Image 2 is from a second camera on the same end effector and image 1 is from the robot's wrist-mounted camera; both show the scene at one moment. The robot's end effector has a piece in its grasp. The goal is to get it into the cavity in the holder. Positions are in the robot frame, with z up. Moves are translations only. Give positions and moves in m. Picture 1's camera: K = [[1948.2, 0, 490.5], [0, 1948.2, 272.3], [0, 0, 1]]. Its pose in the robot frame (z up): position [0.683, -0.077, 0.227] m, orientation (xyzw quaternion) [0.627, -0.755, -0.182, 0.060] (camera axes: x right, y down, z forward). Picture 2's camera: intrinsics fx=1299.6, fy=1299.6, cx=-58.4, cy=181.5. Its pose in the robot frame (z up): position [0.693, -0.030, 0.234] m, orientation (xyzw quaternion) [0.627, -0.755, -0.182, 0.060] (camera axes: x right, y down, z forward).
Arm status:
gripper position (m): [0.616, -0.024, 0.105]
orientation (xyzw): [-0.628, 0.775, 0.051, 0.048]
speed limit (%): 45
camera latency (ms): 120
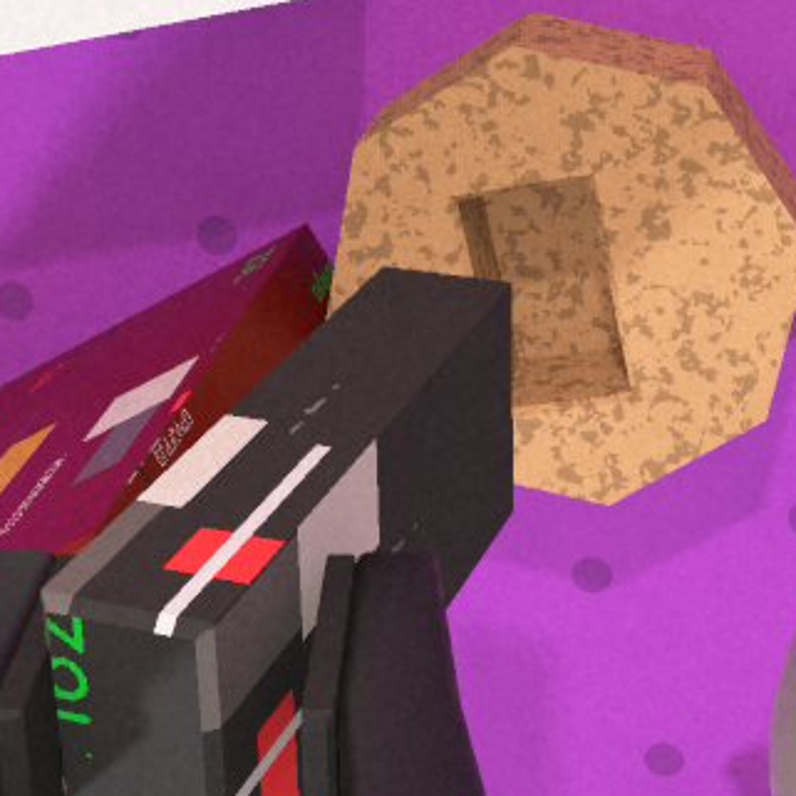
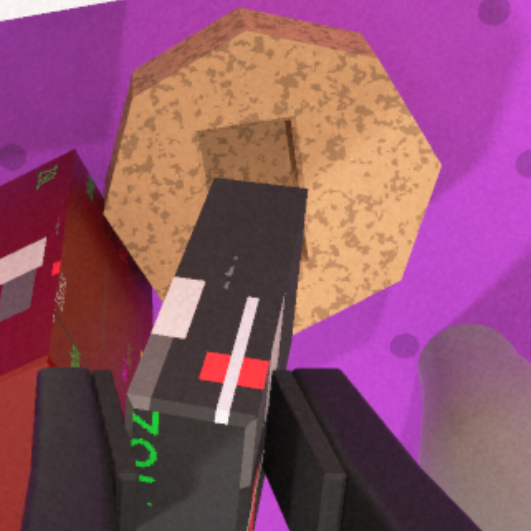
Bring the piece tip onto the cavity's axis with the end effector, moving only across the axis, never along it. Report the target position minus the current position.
[-0.008, -0.003, 0.000]

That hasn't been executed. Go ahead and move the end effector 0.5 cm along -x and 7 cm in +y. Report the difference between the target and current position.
[-0.005, 0.070, 0.000]

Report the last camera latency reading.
120 ms
